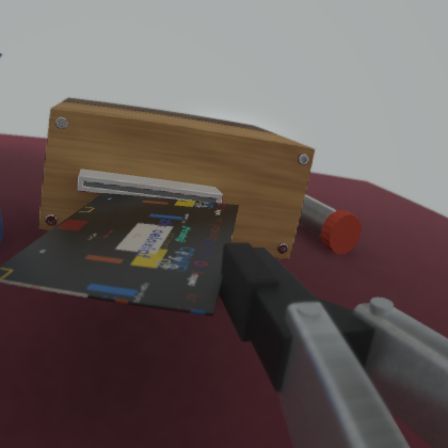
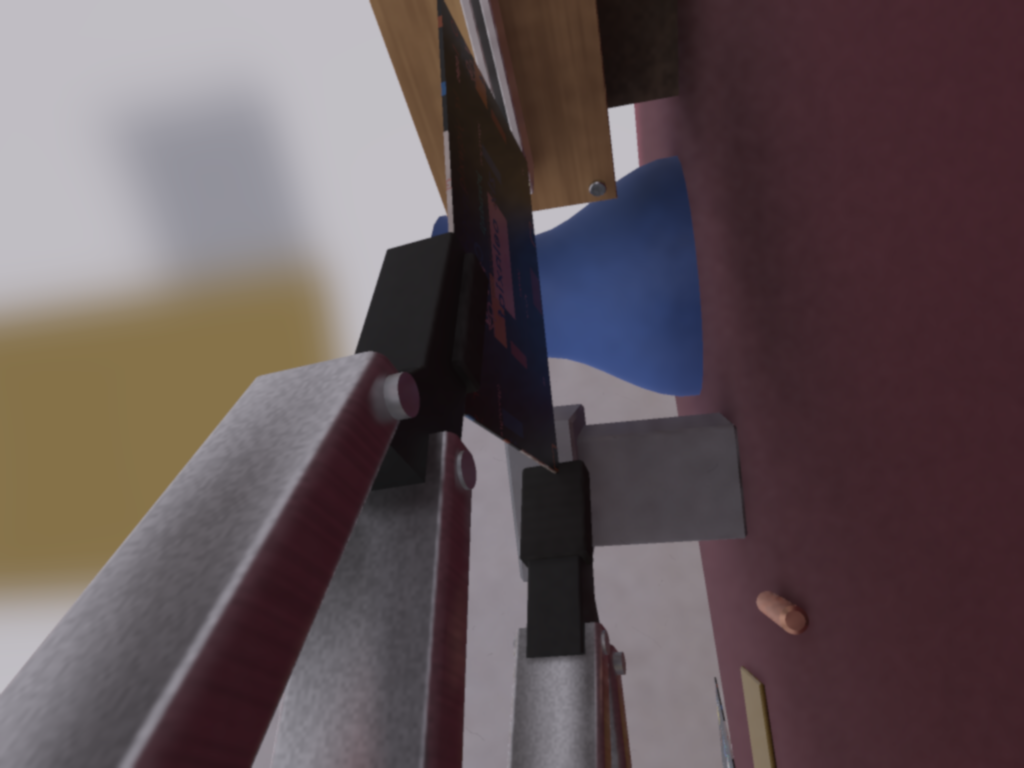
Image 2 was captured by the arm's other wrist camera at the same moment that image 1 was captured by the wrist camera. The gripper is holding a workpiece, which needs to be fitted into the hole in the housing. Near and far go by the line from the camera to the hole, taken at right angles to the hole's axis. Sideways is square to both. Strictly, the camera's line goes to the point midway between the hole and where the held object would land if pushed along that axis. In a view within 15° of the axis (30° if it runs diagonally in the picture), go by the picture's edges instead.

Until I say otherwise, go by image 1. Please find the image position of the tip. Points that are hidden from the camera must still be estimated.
(169, 199)

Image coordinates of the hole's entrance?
(151, 192)

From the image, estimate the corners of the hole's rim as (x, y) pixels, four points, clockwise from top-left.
(84, 181), (216, 199), (215, 203), (83, 186)

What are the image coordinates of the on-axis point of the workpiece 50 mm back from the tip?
(134, 242)

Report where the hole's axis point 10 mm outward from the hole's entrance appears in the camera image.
(153, 199)

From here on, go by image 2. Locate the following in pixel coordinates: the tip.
(489, 91)

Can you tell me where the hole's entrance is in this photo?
(498, 96)

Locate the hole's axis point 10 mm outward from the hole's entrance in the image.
(496, 118)

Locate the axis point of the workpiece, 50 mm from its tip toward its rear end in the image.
(505, 280)

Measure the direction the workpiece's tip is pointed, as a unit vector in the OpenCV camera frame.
[-0.08, -0.94, 0.34]

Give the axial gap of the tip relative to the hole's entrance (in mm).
8.8 mm

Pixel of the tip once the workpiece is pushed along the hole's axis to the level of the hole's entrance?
(491, 72)

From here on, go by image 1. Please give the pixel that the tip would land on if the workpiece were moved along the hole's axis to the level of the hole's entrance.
(166, 193)

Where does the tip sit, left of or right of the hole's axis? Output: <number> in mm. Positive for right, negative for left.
5.4

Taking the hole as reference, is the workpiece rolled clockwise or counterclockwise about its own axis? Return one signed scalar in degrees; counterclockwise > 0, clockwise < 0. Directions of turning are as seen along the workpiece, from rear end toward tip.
8

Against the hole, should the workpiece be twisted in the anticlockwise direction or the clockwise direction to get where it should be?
clockwise

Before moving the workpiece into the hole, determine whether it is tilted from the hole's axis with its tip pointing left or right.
Right

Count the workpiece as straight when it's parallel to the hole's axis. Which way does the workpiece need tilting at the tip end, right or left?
Left

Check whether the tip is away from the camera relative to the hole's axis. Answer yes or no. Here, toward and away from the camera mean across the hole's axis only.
Yes

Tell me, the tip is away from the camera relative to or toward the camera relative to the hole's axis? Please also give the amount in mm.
Away, 3.0 mm

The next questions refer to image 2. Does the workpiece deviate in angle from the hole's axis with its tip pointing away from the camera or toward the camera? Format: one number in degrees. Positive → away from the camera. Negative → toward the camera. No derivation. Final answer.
-17
